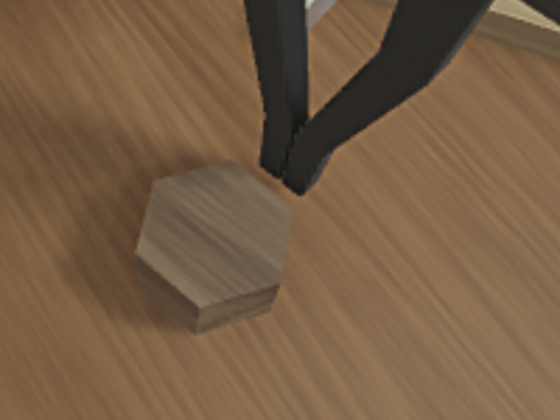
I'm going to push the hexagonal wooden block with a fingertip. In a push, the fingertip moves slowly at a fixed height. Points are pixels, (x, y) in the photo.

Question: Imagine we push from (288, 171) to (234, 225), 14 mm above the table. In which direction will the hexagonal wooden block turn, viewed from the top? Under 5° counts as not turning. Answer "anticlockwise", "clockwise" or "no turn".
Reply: no turn
